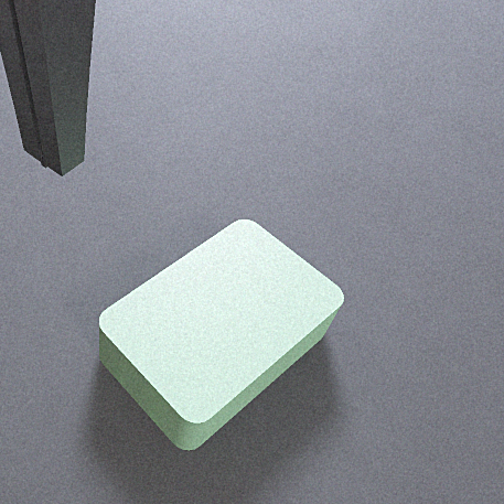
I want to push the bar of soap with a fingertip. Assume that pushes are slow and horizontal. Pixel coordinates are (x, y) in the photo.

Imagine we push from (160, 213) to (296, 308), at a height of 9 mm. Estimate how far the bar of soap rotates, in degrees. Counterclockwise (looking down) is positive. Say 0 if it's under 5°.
-45
